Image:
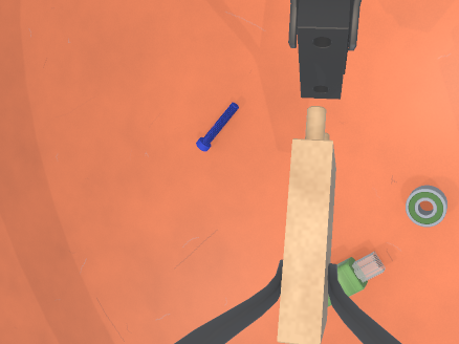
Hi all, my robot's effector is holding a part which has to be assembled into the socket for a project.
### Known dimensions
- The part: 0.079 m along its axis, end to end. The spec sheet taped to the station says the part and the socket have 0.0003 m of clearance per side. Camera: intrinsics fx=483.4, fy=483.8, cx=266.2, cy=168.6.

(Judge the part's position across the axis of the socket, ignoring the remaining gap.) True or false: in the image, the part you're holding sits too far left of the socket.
False
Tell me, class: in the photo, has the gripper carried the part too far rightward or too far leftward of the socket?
It has carried it too far rightward.
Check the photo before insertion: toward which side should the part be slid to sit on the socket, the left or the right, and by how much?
The left, 0.7 mm
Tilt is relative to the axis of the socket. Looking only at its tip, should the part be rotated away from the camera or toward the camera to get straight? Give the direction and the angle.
Away from the camera, 9°
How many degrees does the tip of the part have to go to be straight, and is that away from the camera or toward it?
9°, away from the camera
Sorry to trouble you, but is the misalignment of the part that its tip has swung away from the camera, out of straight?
No
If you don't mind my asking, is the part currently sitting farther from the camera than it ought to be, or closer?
closer
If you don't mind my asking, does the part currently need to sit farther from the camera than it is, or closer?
farther
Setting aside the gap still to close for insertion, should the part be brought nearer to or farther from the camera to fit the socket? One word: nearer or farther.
farther
